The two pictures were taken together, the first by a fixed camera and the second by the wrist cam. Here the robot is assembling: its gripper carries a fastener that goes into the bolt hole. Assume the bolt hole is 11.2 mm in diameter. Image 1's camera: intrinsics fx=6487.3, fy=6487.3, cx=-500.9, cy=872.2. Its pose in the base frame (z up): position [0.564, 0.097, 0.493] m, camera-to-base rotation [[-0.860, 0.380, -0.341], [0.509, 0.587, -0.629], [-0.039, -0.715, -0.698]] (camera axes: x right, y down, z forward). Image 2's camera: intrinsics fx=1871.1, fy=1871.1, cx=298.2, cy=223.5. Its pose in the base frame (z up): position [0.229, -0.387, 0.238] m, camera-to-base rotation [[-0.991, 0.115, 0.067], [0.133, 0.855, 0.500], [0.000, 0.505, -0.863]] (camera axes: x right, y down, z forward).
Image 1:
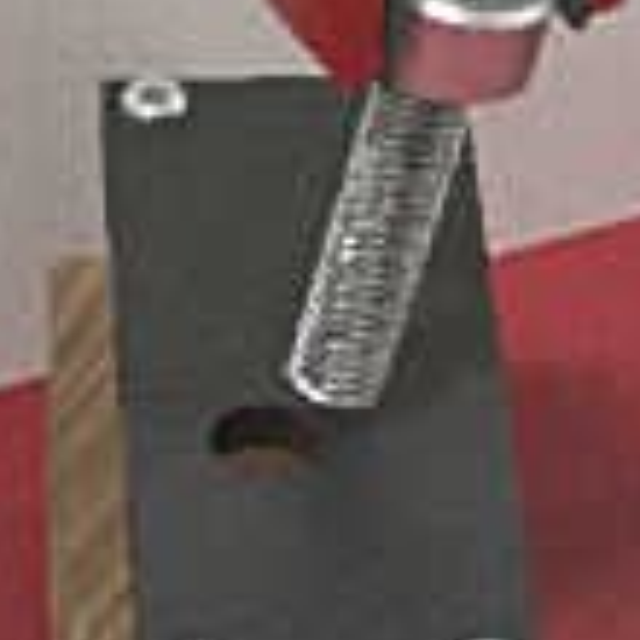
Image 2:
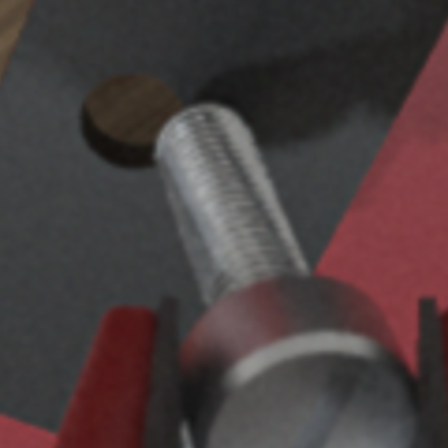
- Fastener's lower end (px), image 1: (334, 381)
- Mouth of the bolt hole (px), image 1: (265, 440)
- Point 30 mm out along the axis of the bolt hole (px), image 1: (279, 206)
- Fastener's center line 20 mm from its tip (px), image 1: (384, 218)
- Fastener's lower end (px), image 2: (203, 146)
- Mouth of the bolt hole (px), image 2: (133, 122)
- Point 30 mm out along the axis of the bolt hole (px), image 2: (108, 274)
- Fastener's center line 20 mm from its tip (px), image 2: (240, 246)
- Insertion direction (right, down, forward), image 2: [0.00, -0.50, 0.86]
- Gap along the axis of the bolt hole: 5.0 mm
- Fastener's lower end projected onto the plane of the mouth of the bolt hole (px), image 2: (205, 123)
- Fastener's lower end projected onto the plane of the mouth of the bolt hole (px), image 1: (331, 419)
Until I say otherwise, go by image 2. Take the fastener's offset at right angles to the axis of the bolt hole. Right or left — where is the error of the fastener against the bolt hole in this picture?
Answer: Right
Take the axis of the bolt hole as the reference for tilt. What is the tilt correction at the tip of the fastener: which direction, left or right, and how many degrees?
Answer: Right, 13°
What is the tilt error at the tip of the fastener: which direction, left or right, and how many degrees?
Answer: Left, 13°
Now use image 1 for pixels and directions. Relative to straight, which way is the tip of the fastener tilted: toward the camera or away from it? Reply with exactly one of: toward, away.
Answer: toward
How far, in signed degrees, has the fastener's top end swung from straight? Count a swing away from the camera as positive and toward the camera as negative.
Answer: +6°
